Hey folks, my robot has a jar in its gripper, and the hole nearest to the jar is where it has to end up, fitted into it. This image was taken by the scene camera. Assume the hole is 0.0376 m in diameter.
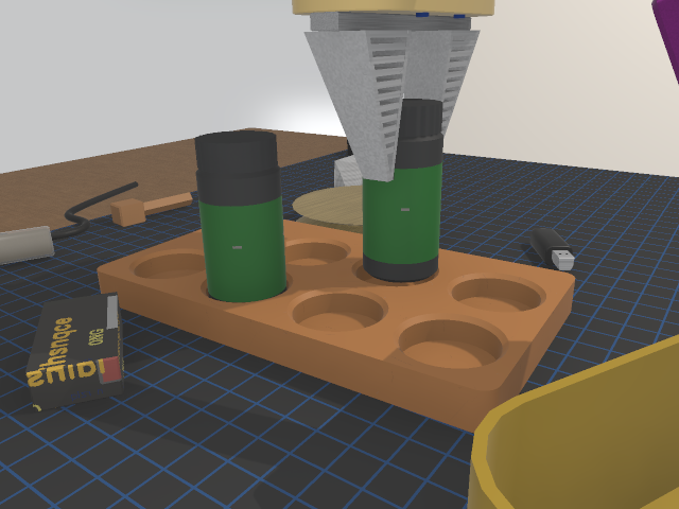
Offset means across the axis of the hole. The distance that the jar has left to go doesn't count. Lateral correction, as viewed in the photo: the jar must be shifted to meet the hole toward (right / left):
Left
